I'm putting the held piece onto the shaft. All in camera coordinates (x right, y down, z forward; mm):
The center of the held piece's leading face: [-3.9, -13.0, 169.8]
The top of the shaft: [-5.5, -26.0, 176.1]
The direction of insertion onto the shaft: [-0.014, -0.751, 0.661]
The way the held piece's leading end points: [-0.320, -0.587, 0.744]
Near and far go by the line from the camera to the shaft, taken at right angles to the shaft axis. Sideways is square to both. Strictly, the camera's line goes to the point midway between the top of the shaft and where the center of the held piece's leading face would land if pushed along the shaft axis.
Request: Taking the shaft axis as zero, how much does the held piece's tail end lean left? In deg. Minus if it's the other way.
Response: -18
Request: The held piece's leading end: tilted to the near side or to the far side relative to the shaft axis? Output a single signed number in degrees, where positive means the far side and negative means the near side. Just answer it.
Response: 11
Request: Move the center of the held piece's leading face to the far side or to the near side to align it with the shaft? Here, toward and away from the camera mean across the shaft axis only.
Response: near side
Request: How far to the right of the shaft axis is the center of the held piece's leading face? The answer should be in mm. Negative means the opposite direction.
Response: 1.5
